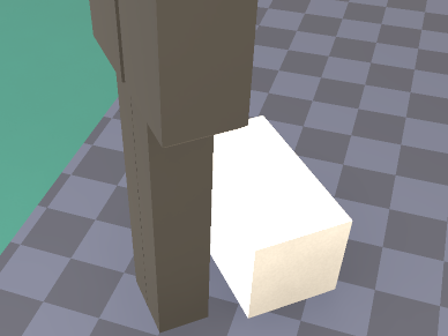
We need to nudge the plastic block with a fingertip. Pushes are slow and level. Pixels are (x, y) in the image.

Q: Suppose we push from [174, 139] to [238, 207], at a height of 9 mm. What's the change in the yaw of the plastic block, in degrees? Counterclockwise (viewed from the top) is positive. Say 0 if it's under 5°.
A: 0
